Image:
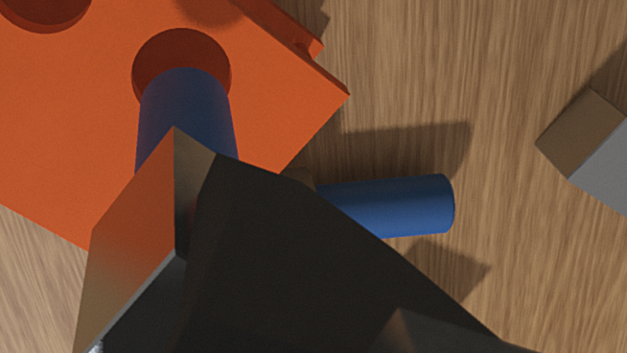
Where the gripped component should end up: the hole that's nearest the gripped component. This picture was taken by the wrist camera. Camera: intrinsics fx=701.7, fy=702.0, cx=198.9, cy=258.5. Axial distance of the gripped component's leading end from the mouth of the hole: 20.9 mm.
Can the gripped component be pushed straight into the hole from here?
Yes. It's lined up and straight, so guide it straight in.
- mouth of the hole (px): (181, 78)
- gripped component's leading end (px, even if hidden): (184, 108)
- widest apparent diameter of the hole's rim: 101 px
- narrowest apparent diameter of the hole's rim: 96 px
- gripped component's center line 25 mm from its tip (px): (187, 159)
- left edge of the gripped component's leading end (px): (145, 110)
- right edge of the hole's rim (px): (231, 75)
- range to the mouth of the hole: 18.5 cm
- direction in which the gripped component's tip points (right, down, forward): [-0.03, -0.59, 0.81]
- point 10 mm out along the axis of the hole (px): (182, 93)
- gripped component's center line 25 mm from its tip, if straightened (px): (187, 159)
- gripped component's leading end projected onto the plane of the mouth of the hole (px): (182, 74)
